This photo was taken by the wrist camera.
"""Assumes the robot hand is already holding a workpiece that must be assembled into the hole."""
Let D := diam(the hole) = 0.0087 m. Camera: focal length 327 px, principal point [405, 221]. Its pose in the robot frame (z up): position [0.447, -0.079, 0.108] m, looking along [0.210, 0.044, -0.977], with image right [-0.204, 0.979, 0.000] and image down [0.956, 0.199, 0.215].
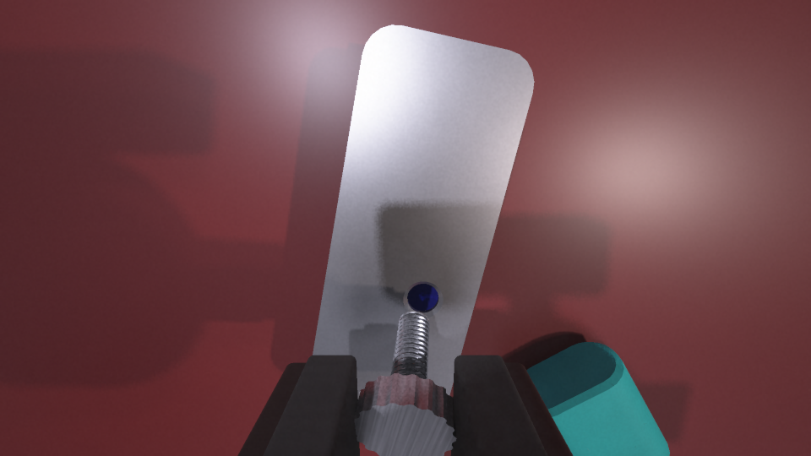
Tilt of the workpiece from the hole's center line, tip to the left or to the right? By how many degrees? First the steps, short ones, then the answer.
Tip at [414, 321]
20 mm back along its center line: [407, 395]
If it were straight, that would be at [417, 373]
The difference has a component of 12.2 px to the left
At about 5.01 px/mm, that's 12.2 / 5.01 = 2.4 mm
Its back end leans asin(2.4 / 20) = 7° that way, so its tip points to the right
Answer: 7° right

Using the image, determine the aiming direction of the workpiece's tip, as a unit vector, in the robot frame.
[-0.31, 0.04, -0.95]

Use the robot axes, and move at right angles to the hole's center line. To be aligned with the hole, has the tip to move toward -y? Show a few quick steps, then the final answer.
Move to the right ≈ 2.8 mm, along [-0.29, 0.96, 0.00]
Move further from the camera ≈ -2.7 mm, along [0.96, 0.29, 0.00]
y: 2.8 × 0.96 + -2.7 × 0.29 = 1.9 mm
Answer: No

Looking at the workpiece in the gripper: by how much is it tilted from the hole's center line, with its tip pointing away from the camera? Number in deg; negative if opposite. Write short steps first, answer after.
Tip at [414, 321]
20 mm back along its center line: [407, 395]
If it were straight, that would be at [417, 373]
The difference has a component of 24.7 px further from the camera
At about 4.36 px/mm, that's 24.7 / 4.36 = 5.7 mm
Its back end leans asin(5.7 / 20) = 17° that way, so its tip points nearer to the camera
Answer: -17

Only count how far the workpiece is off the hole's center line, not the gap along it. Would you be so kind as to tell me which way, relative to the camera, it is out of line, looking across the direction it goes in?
Away from the camera

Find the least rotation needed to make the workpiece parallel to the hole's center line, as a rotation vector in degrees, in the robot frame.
[-2, -18, 0]

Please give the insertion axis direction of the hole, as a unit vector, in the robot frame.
[0.00, 0.00, -1.00]
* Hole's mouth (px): [423, 300]
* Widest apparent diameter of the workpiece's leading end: 30 px
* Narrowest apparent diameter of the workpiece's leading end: 21 px
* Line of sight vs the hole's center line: 26°
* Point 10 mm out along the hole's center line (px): [425, 318]
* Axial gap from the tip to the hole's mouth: 6.1 mm
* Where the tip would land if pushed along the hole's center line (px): [413, 310]
